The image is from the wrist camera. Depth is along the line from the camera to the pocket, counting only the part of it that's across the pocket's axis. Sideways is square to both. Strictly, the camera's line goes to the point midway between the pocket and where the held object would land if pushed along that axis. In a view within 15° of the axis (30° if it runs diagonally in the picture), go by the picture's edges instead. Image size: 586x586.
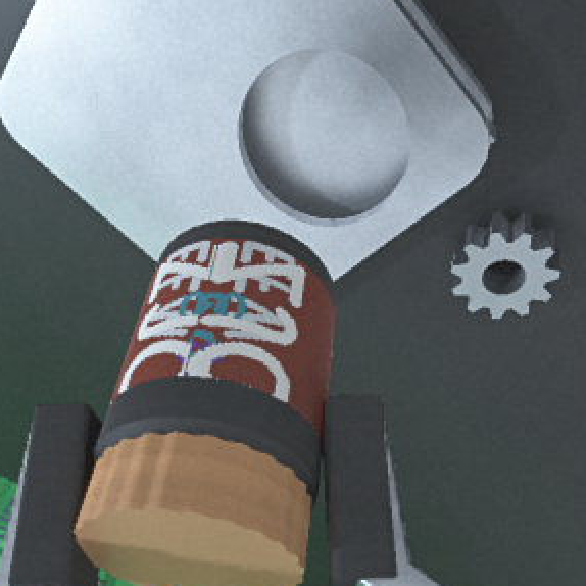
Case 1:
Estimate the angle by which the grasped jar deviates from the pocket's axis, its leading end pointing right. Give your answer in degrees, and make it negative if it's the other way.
-10
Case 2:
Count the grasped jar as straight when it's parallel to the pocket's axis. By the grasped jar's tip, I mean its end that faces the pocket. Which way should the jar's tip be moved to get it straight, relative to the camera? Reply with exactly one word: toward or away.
away
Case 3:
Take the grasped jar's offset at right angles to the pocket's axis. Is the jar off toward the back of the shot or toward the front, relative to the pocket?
Toward the back
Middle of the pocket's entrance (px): (321,147)
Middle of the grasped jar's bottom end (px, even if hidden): (246,289)
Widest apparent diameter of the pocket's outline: 181 px
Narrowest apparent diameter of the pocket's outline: 168 px
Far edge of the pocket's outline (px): (287,215)
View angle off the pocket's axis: 28 deg
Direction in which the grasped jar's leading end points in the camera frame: [0.12, -0.83, 0.55]
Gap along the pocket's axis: 62.4 mm
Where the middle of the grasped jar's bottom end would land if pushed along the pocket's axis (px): (316,149)
